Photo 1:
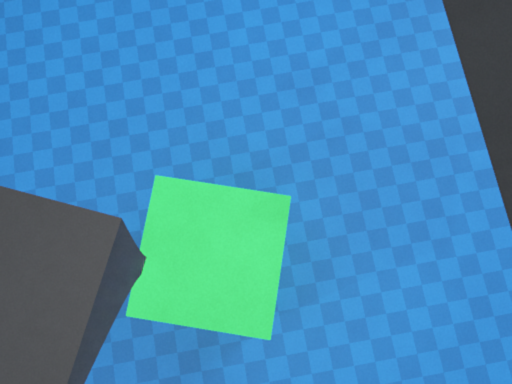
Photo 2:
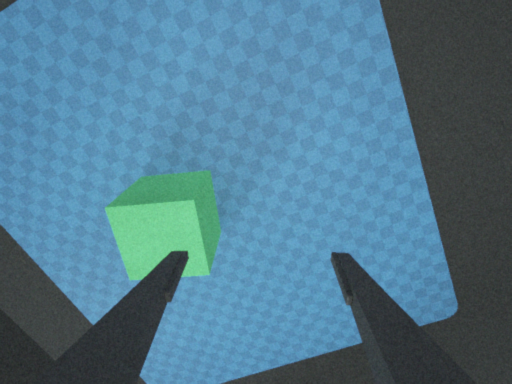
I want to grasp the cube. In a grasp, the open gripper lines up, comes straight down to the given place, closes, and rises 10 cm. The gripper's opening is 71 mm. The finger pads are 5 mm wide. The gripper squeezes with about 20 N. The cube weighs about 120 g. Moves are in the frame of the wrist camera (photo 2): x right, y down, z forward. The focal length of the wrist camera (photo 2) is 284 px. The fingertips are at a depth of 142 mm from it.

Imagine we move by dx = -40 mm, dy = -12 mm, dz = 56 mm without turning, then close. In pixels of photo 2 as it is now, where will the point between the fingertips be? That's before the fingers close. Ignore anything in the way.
(201, 220)

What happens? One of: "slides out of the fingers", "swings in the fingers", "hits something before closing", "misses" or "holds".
hits something before closing
